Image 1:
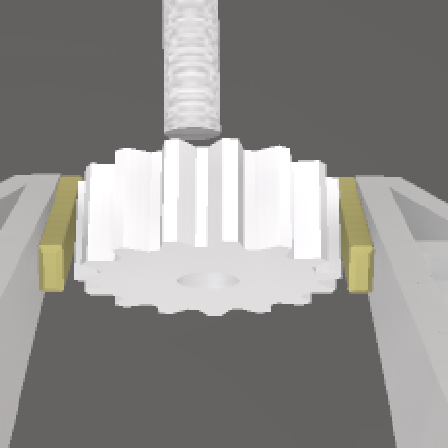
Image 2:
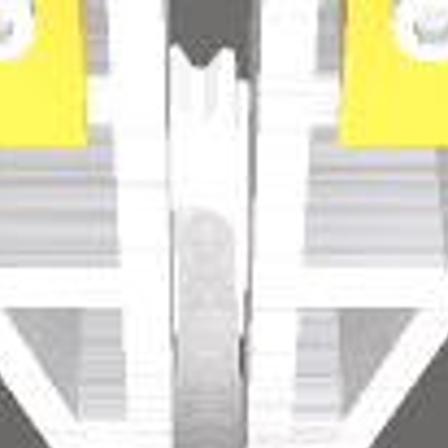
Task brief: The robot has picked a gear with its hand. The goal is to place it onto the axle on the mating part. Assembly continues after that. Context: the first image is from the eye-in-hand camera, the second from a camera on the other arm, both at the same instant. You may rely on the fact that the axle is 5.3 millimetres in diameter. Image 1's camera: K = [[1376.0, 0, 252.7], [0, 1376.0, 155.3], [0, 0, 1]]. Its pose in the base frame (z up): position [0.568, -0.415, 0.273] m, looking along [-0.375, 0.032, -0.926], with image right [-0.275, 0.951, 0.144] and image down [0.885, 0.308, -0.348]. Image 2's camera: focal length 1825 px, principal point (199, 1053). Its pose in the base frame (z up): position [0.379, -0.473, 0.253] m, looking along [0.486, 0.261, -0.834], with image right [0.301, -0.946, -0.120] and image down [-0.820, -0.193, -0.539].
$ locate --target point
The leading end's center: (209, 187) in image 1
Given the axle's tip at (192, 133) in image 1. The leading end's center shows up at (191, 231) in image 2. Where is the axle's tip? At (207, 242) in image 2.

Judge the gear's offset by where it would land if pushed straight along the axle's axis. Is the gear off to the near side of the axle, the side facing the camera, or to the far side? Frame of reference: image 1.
far

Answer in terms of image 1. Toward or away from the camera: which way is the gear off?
Away from the camera

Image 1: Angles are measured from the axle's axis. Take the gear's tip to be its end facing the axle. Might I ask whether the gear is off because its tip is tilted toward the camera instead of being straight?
No

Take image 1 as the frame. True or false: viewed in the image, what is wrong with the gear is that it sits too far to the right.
True

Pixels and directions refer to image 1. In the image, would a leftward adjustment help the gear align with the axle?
Yes

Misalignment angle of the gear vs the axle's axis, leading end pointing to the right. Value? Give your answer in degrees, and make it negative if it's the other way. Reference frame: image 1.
1
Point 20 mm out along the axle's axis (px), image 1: (195, 350)
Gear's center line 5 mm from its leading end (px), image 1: (208, 238)
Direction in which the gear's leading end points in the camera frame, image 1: [0.00, -0.93, 0.37]
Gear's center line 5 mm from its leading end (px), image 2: (192, 198)
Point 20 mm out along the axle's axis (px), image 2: (206, 143)
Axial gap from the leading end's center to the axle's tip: 4.8 mm
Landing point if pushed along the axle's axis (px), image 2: (191, 256)
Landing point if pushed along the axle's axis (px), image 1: (208, 136)

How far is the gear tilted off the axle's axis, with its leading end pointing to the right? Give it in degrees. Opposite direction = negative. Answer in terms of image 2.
-1
